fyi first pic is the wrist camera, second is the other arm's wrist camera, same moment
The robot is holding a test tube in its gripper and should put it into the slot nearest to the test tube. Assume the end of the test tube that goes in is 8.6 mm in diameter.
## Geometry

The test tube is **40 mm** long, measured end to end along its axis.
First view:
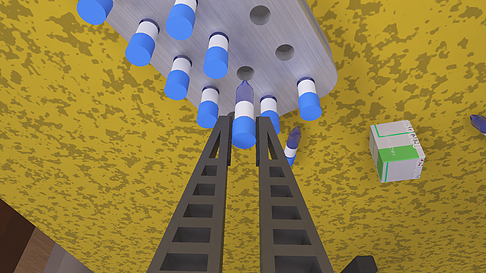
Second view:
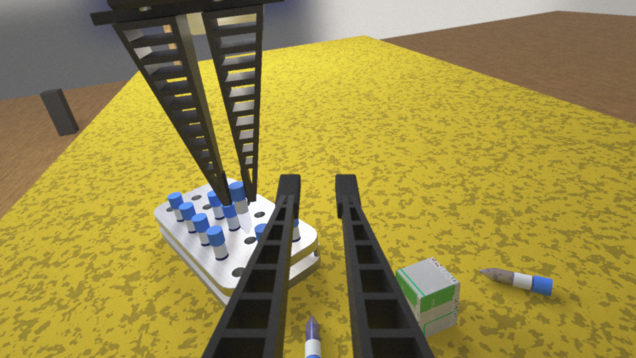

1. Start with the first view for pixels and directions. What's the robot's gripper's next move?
It's lined up and straight, so slide it straight in.
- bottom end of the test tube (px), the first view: (245, 81)
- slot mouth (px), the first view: (245, 73)
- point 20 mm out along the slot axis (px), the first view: (245, 99)
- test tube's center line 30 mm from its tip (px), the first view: (244, 124)
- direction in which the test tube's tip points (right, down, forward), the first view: [0.02, -0.74, 0.67]
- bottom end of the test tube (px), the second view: (248, 233)
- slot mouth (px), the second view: (250, 240)
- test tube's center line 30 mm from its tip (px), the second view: (239, 197)
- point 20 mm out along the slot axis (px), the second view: (244, 217)
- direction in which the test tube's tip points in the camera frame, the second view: [0.11, 0.87, 0.48]
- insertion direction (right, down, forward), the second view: [0.11, 0.87, 0.48]
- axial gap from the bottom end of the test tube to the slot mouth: 6.3 mm
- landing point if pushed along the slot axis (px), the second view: (249, 240)
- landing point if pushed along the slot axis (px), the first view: (245, 73)
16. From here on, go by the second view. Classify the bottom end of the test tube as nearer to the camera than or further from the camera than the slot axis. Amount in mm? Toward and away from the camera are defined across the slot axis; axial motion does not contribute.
nearer, 0.2 mm
